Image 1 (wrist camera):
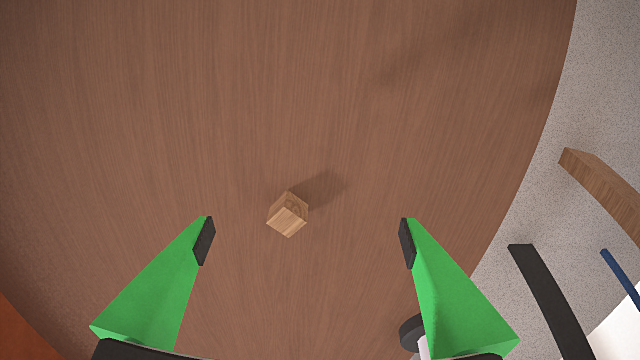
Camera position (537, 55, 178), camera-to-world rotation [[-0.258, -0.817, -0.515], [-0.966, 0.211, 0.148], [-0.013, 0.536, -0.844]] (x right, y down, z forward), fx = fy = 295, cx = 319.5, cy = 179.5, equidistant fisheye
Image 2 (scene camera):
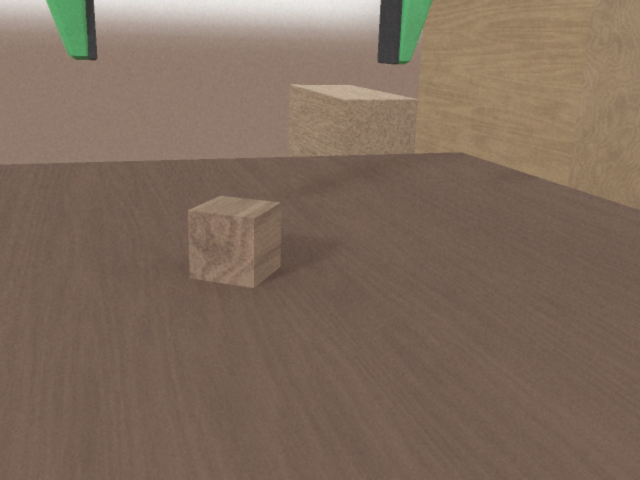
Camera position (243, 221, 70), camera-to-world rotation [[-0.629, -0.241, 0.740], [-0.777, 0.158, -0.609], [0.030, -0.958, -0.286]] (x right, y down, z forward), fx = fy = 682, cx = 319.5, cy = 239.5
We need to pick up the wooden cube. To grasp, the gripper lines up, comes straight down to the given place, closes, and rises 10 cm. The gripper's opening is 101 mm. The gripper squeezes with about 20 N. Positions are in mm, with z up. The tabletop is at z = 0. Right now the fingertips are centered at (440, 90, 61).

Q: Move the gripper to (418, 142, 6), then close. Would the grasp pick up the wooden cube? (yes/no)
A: yes
